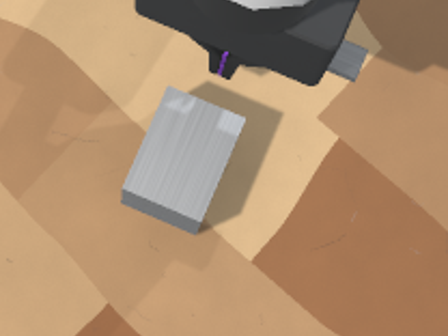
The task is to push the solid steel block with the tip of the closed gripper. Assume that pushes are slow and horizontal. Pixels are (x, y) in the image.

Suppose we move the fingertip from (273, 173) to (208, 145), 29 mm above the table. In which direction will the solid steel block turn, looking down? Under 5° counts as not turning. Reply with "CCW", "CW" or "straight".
CCW
